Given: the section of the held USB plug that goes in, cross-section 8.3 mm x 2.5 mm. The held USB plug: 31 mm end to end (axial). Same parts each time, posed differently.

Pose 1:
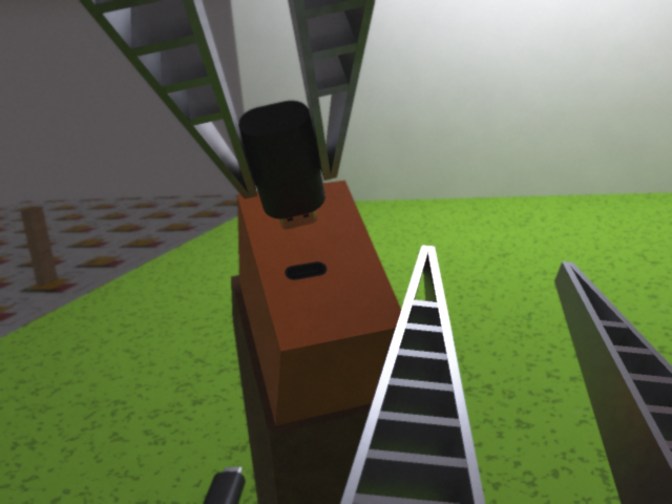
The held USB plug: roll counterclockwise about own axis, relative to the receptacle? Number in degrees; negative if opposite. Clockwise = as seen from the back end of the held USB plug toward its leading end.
-5
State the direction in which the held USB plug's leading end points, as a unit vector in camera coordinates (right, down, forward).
[0.11, 0.59, 0.80]
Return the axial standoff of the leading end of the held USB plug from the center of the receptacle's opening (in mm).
9.8

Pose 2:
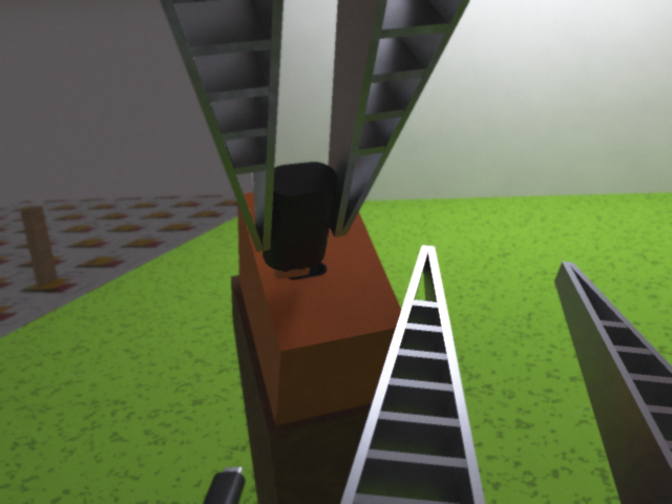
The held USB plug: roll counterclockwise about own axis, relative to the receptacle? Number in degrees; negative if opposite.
-1
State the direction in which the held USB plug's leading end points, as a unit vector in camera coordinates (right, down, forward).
[-0.12, 0.60, 0.79]
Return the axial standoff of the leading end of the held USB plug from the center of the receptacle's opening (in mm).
1.4

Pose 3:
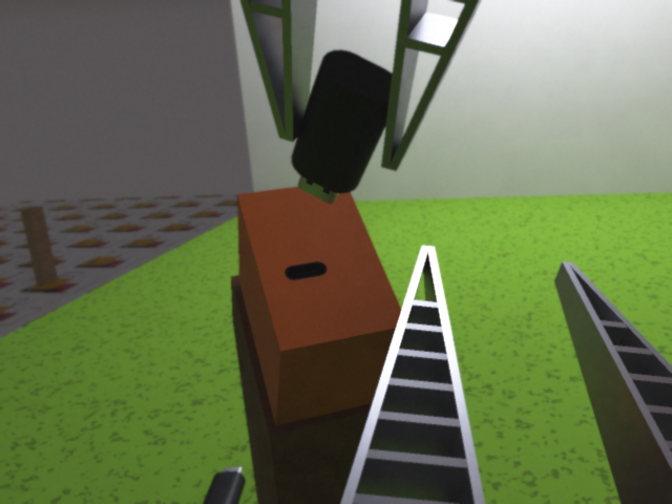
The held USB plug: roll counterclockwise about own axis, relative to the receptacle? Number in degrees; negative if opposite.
-39
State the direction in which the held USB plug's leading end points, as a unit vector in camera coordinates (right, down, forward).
[-0.25, 0.52, 0.81]
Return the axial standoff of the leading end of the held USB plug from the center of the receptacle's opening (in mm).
26.7

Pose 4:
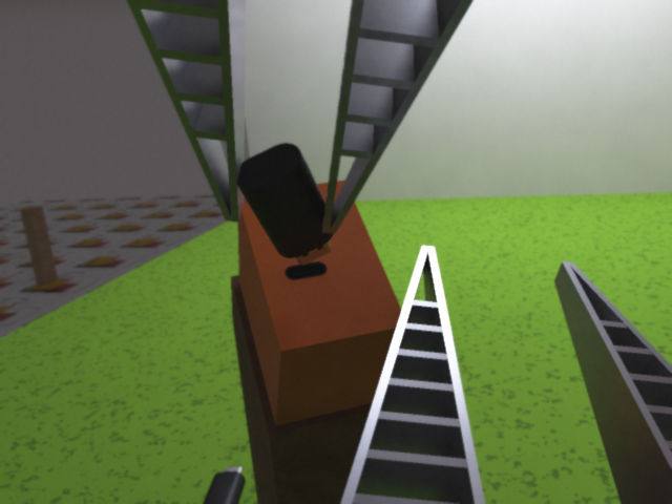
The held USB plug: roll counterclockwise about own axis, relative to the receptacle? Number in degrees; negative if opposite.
4
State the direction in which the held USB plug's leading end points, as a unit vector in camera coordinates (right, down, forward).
[0.26, 0.55, 0.80]
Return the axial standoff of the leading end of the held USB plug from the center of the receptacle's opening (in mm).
4.9

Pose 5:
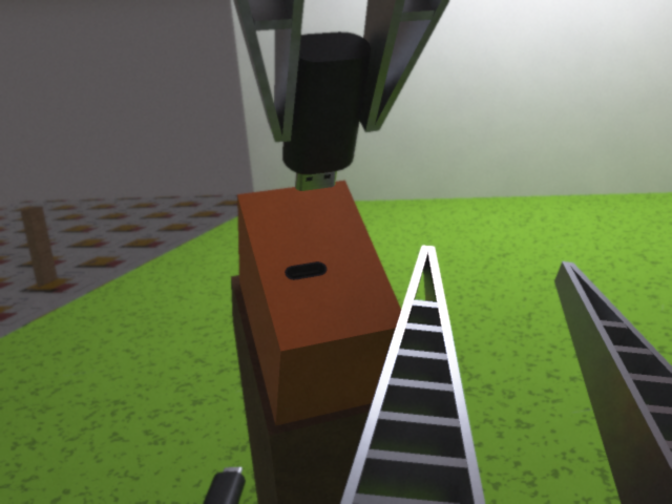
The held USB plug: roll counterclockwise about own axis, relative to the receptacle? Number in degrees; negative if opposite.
0
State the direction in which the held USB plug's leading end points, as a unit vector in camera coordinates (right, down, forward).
[-0.10, 0.64, 0.76]
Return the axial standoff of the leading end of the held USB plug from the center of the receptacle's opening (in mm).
27.3
